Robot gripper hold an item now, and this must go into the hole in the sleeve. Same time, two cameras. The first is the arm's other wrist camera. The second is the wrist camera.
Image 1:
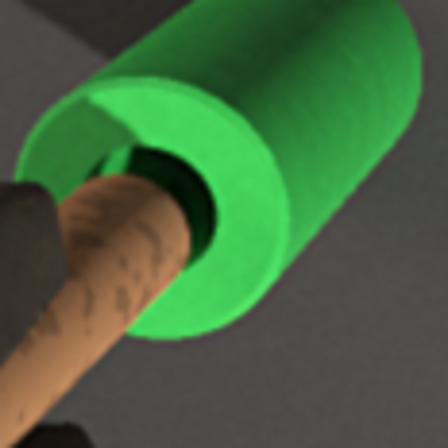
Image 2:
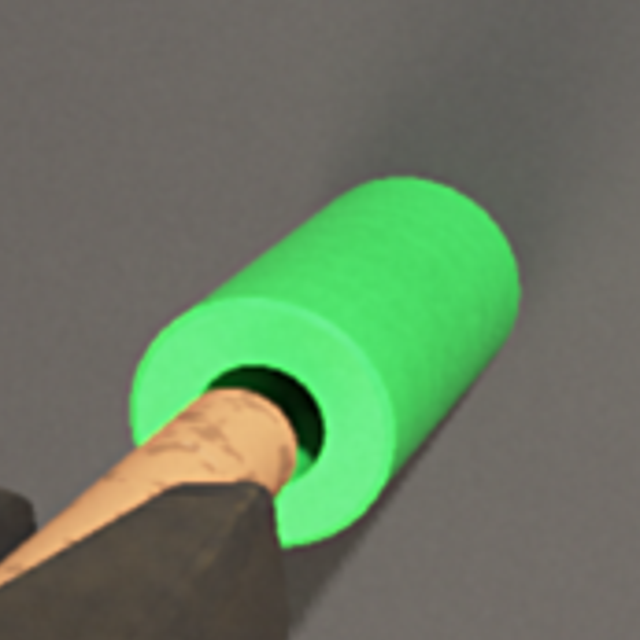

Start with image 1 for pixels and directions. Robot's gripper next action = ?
It's lined up and straight, so guide it straight in.
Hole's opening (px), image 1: (148,211)
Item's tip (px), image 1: (124,236)
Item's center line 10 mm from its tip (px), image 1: (53,302)
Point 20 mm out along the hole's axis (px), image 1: (3,345)
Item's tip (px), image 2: (234,448)
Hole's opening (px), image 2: (260,426)
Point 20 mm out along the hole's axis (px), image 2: (123,555)
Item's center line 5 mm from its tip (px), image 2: (201,478)
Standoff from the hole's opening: 4 mm
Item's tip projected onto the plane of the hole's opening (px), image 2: (260,424)
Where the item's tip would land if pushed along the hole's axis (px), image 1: (151,211)
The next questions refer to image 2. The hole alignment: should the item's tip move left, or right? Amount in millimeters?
0 mm
